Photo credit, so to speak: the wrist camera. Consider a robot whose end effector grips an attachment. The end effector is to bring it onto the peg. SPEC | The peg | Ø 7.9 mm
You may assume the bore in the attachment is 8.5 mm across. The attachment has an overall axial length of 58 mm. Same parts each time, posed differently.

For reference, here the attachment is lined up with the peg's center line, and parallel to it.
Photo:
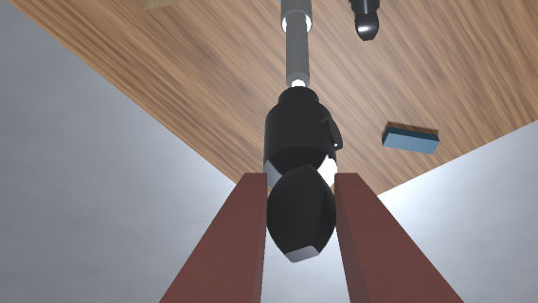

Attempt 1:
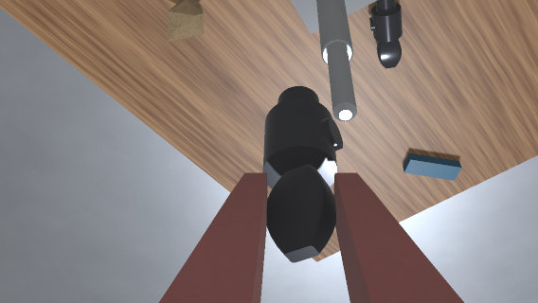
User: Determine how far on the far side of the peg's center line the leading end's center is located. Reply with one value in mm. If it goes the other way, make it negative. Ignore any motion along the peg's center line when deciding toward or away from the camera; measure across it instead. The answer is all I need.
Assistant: -7.6
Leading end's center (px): x=298, y=102
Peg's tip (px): x=345, y=115
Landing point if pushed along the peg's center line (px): x=298, y=100

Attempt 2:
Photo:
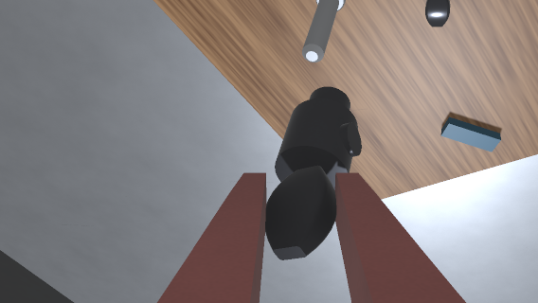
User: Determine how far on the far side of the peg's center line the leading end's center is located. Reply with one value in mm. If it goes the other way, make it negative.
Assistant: -4.3
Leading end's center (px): x=329, y=102
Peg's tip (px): x=311, y=56
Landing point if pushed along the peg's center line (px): x=342, y=54

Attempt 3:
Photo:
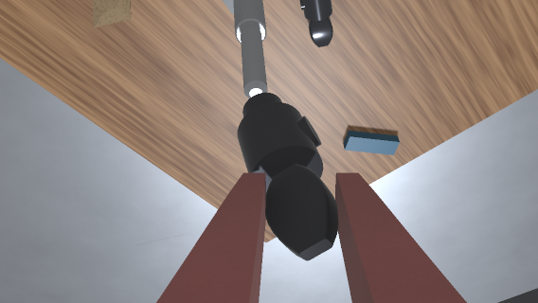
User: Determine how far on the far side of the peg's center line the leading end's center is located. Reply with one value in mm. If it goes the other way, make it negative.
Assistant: 0.0
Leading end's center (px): x=262, y=109
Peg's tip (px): x=256, y=93
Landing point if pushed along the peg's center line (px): x=261, y=93

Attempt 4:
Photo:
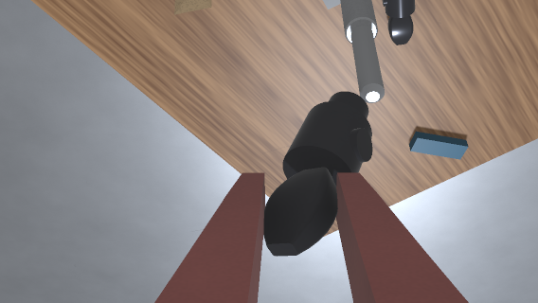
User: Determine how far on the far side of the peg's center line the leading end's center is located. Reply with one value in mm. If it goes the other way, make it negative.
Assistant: 0.4
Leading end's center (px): x=348, y=108
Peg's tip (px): x=372, y=97
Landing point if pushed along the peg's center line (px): x=347, y=102

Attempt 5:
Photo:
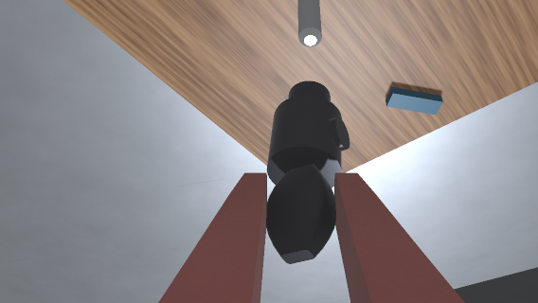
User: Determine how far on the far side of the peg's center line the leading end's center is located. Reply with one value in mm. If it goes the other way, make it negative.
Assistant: 4.2
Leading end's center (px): x=309, y=96
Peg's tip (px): x=310, y=40
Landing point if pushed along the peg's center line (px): x=307, y=50

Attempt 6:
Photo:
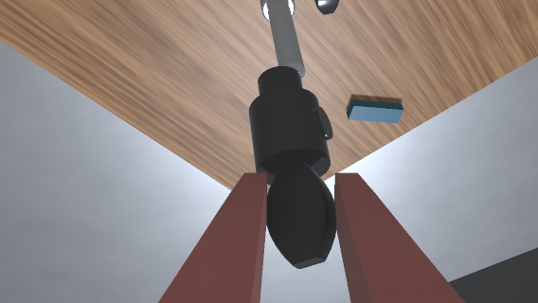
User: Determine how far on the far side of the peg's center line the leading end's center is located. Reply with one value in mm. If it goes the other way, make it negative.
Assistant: -2.3
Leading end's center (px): x=279, y=79
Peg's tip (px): x=293, y=76
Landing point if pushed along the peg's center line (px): x=277, y=73

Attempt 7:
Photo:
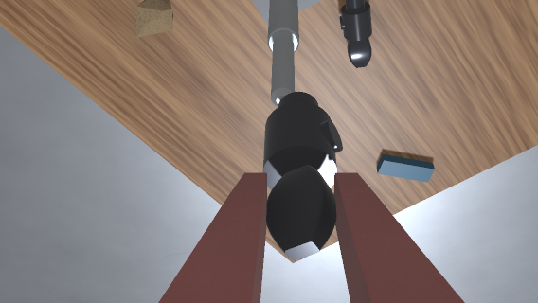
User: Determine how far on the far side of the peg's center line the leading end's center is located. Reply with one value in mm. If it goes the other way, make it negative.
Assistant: 0.1
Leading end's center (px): x=298, y=108
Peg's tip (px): x=282, y=101
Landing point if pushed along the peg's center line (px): x=298, y=101
